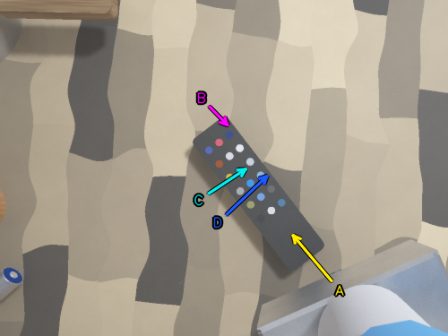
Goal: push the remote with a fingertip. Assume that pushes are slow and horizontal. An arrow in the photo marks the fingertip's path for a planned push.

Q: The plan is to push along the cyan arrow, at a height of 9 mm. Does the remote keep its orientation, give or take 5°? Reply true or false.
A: false
